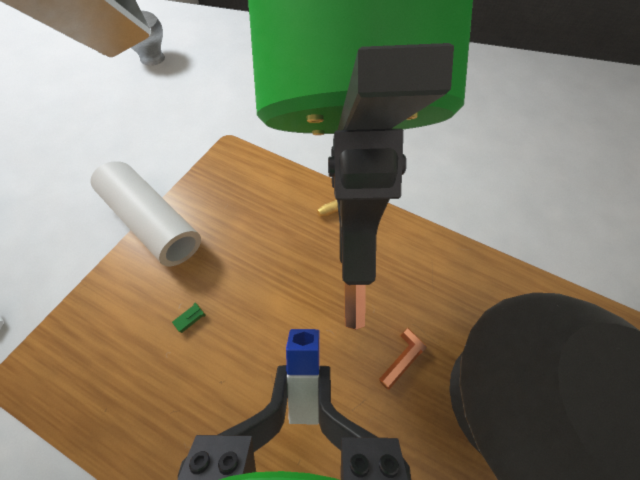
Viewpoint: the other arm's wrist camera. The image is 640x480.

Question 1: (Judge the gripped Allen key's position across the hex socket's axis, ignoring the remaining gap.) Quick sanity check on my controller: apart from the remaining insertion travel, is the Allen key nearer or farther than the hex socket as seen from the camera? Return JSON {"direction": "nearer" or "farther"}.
{"direction": "farther"}

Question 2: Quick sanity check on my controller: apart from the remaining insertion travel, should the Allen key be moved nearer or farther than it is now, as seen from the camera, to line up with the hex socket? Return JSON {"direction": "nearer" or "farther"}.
{"direction": "nearer"}

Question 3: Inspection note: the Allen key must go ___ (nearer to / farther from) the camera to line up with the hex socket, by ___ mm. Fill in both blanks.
Nearer to, 2 mm

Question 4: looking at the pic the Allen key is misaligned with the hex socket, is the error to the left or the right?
to the right

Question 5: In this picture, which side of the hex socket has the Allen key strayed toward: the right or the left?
It has strayed toward the right.

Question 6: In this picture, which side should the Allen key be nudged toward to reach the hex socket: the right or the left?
It should be nudged toward the left.
